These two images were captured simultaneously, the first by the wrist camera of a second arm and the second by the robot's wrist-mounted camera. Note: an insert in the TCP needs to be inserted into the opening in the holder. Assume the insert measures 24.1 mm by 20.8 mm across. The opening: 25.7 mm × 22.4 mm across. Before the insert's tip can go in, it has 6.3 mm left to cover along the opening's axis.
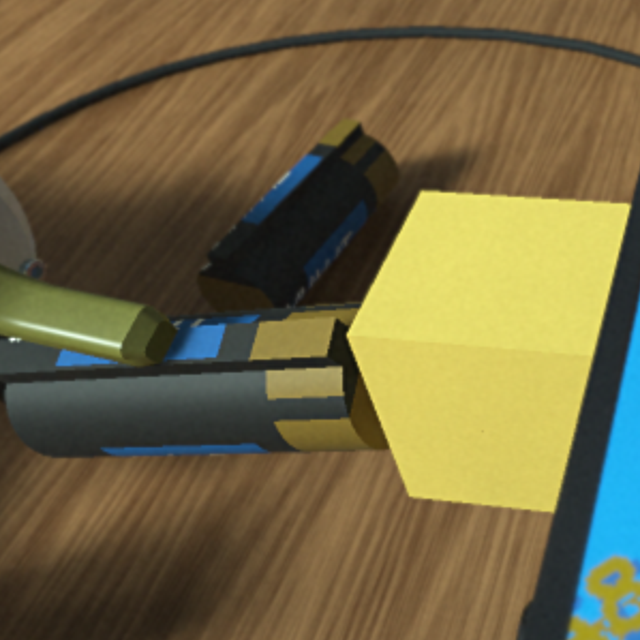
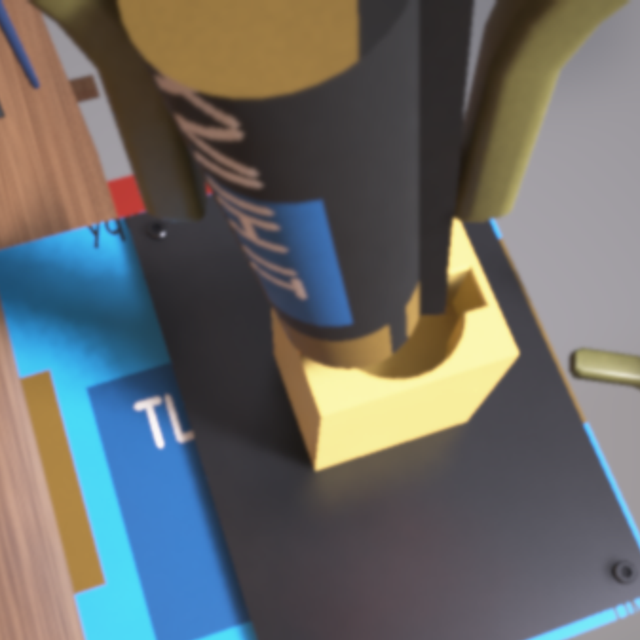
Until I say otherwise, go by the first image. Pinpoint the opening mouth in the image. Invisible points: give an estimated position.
(415, 345)

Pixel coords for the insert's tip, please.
(385, 374)

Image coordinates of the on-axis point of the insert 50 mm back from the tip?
(95, 388)

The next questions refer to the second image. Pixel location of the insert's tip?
(349, 301)

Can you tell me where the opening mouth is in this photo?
(392, 311)

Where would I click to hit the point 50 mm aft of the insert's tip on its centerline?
(281, 24)

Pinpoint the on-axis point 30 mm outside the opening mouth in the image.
(429, 188)

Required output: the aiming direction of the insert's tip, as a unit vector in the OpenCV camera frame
[0.13, 0.19, 0.97]

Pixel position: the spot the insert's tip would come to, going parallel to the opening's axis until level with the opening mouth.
(346, 321)

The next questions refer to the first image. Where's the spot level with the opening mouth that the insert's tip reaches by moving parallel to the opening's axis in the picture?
(428, 378)

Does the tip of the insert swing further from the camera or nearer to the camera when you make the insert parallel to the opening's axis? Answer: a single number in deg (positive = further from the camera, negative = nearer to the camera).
8

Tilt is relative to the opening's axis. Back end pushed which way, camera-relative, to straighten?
Toward the camera.

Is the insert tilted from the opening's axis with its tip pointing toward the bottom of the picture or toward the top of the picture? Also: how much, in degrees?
Up, 7 degrees

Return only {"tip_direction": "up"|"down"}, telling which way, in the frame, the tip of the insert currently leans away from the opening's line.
{"tip_direction": "up"}

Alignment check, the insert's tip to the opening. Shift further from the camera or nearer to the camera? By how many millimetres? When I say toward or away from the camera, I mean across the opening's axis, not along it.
Nearer, 6.2 mm

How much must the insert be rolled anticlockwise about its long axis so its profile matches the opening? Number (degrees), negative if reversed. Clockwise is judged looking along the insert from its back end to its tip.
19
